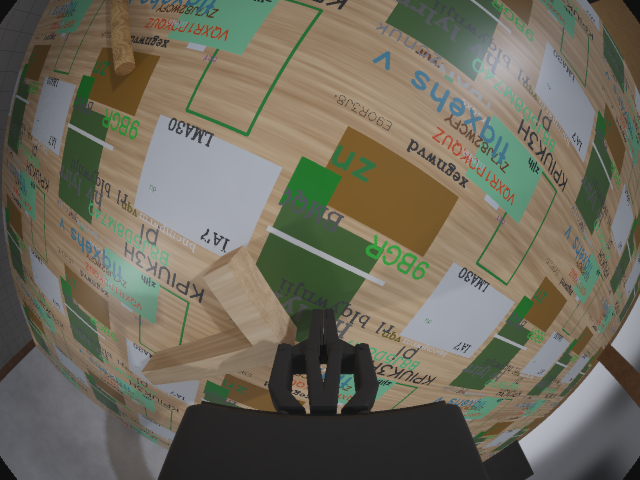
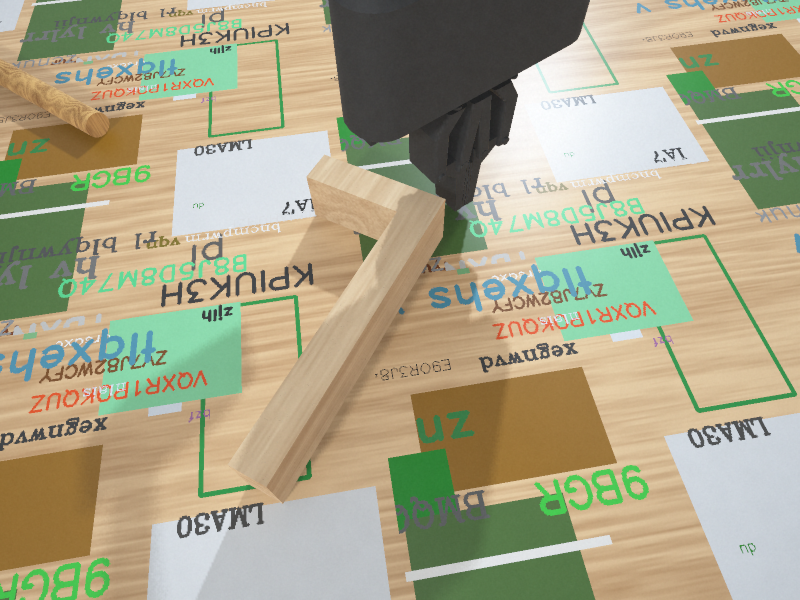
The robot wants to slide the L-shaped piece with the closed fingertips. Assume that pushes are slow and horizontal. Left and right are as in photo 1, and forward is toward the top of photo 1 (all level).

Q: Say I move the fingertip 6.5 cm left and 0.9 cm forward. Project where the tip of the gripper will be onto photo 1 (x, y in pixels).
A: [234, 305]

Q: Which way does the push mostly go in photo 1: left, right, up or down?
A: left

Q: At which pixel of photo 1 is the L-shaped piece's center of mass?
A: [213, 345]

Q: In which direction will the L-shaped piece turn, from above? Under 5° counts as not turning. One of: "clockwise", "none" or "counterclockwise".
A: counterclockwise

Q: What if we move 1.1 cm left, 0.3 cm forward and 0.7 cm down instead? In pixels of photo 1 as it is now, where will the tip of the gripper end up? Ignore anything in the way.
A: [308, 309]
